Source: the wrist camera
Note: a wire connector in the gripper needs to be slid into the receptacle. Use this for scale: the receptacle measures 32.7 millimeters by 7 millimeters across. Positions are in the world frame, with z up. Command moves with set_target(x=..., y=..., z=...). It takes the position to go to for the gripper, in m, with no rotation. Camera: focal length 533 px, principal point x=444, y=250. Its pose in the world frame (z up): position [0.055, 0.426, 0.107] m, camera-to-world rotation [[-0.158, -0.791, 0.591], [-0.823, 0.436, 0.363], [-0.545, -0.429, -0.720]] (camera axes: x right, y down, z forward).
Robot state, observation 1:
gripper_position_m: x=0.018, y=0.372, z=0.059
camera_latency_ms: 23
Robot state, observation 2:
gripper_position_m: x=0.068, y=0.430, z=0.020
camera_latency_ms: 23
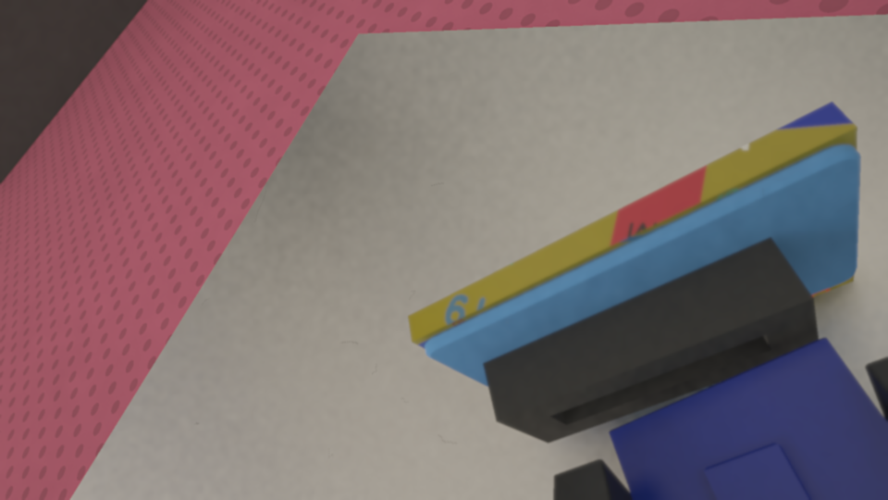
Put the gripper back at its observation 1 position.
set_target(x=0.018, y=0.372, z=0.059)

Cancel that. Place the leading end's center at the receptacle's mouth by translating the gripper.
set_target(x=0.071, y=0.437, z=0.023)
